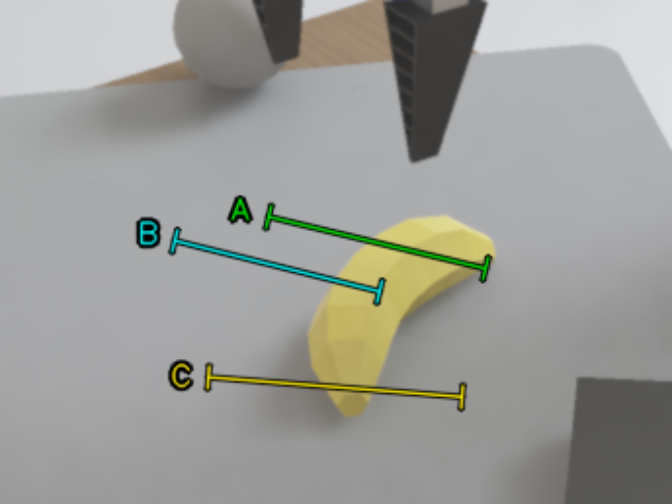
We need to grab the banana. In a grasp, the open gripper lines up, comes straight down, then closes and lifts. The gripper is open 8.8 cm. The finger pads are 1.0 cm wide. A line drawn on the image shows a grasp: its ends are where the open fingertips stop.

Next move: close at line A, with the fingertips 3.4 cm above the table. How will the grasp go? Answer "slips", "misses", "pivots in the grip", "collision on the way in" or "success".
misses
